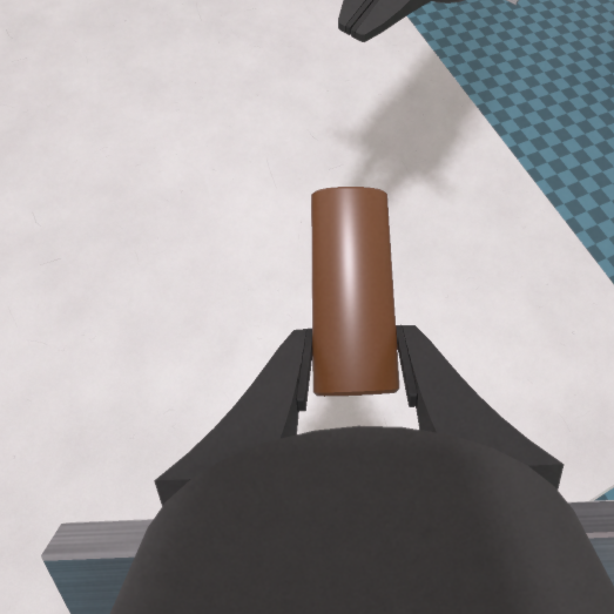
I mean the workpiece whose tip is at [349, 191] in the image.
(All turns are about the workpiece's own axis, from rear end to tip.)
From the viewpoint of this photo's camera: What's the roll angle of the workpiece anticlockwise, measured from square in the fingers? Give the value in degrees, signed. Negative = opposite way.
-5

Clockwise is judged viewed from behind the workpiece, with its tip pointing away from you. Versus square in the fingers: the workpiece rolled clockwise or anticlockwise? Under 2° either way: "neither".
Clockwise

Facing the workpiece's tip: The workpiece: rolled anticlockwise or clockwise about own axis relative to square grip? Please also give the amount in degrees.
Anticlockwise, 5°
